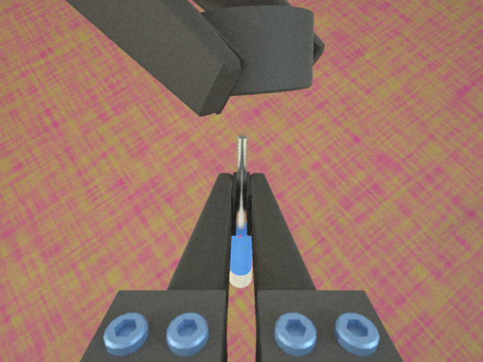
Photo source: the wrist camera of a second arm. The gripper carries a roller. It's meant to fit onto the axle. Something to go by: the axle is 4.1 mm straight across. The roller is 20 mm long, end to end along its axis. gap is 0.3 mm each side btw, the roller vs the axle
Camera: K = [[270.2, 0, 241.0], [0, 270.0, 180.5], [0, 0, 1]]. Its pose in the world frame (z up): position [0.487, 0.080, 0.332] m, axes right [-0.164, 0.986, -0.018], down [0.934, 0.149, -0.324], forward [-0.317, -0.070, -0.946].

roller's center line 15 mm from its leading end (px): (242, 40)
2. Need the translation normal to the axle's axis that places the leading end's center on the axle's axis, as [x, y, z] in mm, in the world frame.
[-0.3, -1.0, -0.4]
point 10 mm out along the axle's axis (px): (242, 107)
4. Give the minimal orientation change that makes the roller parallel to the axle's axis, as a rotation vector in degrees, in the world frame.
[-5, 9, -3]
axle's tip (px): (242, 135)
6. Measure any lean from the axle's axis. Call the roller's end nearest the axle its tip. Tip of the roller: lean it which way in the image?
Left
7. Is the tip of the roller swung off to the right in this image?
Yes.
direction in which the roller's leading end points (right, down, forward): [0.07, 0.93, 0.36]
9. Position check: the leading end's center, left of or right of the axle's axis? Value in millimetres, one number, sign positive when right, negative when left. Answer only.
0.9
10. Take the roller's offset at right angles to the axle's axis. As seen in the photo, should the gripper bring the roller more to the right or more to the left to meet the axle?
It should bring it more to the left.
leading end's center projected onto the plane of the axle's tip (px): (244, 135)
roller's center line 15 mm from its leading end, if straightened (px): (246, 40)
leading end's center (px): (245, 91)
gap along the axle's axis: 15.6 mm
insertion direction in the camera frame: [-0.01, 0.86, 0.52]
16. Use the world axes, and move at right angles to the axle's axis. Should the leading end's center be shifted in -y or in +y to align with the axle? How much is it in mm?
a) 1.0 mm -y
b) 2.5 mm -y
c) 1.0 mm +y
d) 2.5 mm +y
a
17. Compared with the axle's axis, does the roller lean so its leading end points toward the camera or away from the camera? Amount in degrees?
toward, 10°
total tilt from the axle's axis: 11°
